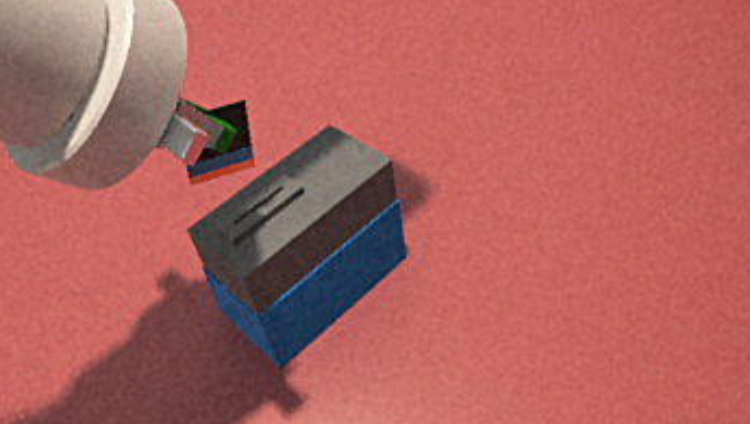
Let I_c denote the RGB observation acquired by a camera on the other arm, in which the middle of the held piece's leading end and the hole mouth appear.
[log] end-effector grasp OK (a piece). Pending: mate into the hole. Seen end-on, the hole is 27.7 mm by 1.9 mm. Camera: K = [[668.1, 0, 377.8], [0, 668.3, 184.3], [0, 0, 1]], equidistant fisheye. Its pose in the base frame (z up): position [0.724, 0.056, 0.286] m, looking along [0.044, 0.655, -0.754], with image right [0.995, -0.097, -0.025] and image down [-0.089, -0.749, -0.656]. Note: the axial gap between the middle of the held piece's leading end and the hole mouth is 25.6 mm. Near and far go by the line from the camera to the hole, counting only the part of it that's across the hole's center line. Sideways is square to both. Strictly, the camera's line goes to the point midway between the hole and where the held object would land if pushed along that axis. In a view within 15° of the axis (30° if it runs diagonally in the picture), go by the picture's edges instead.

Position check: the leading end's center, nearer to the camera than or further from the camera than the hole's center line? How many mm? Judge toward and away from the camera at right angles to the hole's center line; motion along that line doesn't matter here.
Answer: Nearer, 4.0 mm
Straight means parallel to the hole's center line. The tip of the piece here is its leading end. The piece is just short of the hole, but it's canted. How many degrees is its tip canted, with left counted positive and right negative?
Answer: +7°
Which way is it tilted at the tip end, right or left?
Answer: left
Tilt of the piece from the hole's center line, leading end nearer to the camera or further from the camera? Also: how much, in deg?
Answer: Nearer, 1°
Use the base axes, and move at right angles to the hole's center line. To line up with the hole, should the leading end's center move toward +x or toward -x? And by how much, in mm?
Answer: +x, 8.2 mm
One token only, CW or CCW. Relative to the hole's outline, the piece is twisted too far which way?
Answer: CW
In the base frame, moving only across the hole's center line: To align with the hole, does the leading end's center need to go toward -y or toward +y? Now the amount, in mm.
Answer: +y, 6.6 mm
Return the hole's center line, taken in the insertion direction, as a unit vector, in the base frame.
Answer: [0.07, -0.08, -0.99]
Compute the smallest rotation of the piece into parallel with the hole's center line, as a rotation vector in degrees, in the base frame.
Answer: [3, -6, 1]
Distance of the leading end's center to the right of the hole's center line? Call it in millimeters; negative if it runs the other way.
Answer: -9.7
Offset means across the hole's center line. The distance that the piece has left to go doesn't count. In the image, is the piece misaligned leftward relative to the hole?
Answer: Yes
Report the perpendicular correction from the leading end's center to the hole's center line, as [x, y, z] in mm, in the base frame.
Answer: [8.2, 6.6, 0.0]
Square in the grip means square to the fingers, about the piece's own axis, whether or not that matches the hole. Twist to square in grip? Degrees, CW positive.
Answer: -20°
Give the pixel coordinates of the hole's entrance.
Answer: (258, 205)
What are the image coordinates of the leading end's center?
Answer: (222, 175)
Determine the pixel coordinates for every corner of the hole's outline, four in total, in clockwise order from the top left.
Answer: (232, 223), (281, 186), (283, 188), (234, 225)
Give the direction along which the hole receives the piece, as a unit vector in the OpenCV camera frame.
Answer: [0.10, 0.71, 0.70]
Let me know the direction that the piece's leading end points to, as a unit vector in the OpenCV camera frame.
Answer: [0.00, 0.75, 0.66]
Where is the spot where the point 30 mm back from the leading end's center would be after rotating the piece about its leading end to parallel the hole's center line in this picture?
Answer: (202, 116)
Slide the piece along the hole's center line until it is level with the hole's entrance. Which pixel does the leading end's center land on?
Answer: (238, 219)
